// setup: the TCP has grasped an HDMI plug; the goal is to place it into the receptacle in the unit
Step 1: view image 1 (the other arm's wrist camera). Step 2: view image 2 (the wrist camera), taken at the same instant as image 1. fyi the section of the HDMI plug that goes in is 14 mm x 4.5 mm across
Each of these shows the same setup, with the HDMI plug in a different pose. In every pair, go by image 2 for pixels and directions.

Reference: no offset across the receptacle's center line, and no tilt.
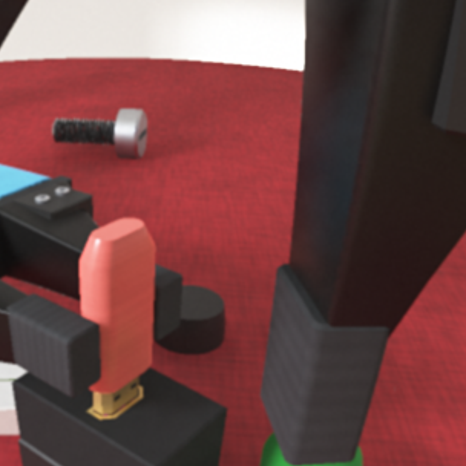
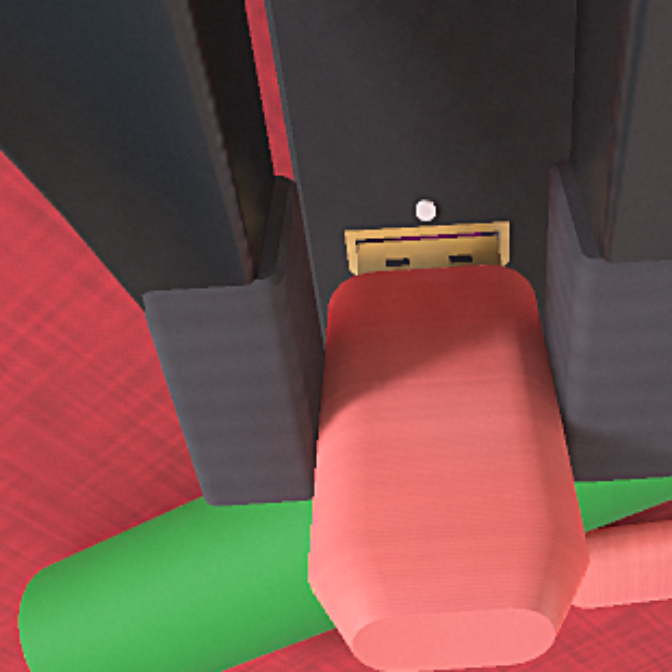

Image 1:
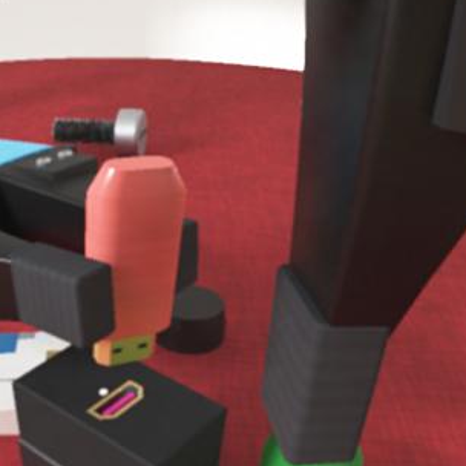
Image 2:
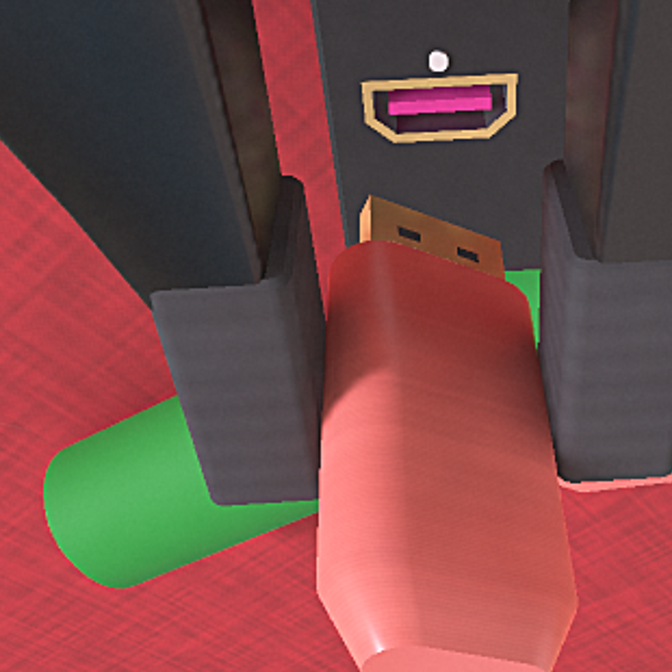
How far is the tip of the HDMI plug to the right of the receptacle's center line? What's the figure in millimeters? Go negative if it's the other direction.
-2
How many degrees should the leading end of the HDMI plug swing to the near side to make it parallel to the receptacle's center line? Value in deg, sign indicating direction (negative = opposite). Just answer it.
-4
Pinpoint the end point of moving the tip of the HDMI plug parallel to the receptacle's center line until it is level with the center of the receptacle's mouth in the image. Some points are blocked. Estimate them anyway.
(421, 146)

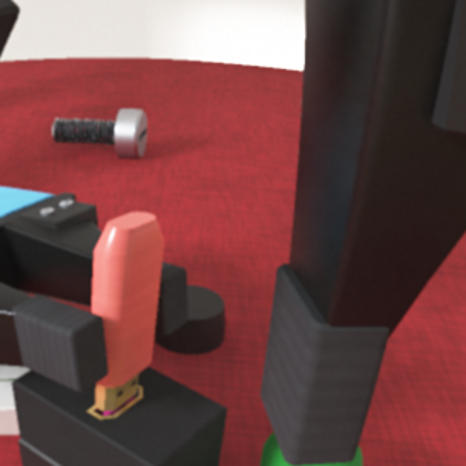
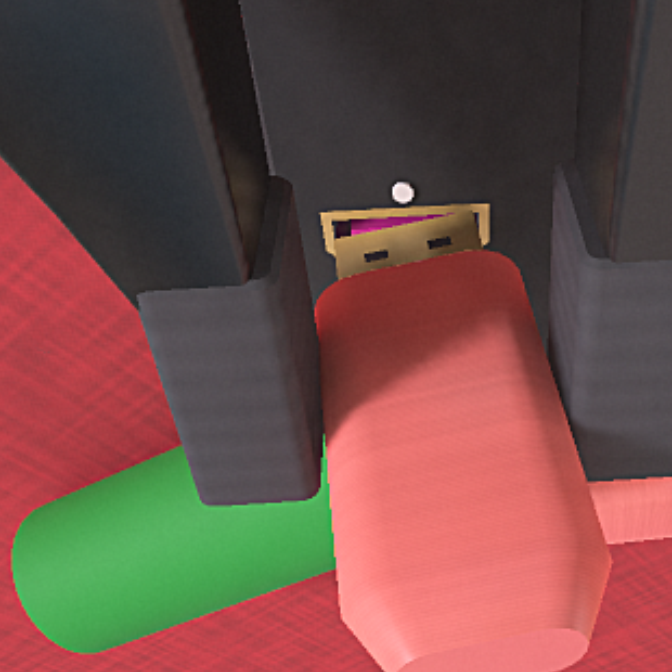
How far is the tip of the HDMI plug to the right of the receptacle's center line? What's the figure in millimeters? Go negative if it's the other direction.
0
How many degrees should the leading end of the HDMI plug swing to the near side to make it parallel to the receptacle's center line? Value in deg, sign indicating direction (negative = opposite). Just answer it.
0
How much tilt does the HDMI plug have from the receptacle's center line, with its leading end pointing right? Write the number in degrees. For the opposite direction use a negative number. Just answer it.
-6
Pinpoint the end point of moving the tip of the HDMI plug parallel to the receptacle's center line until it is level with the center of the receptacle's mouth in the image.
(406, 236)

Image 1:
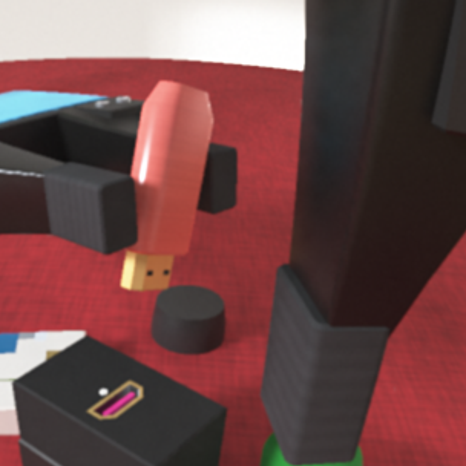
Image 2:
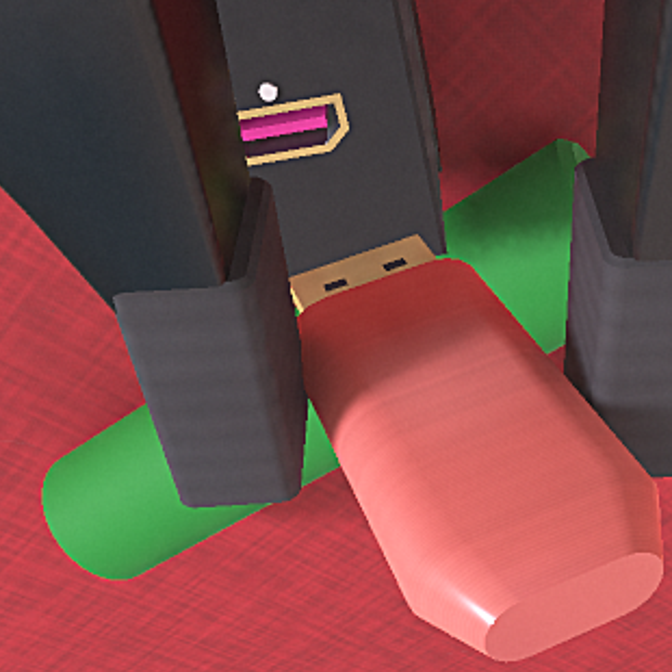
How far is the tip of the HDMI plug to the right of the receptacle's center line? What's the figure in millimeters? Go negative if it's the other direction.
9
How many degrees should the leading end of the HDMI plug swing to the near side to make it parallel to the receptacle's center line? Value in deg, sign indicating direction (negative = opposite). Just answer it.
10
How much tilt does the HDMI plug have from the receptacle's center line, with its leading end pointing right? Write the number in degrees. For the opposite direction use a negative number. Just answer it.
-17
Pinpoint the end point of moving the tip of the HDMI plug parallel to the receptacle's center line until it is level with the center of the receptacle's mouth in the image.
(357, 125)

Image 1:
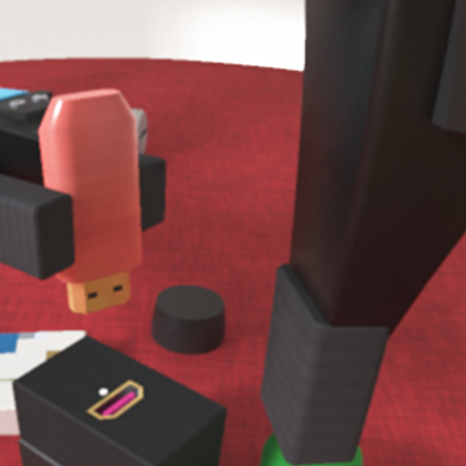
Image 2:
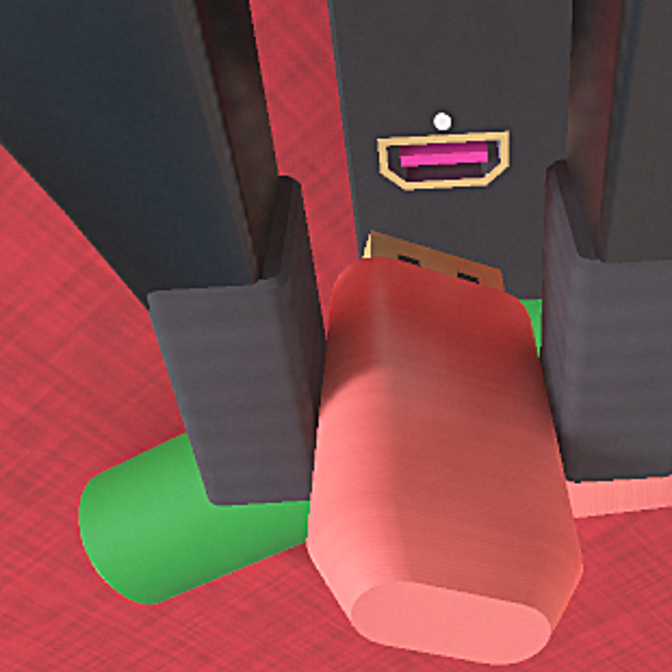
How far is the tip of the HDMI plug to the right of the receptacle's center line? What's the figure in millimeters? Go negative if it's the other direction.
-3
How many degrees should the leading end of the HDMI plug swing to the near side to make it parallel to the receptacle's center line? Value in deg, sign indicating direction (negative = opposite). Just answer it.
3
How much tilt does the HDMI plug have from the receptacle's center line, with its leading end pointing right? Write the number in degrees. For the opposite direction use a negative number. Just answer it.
0
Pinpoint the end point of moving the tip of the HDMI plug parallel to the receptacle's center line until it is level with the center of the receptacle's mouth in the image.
(421, 143)
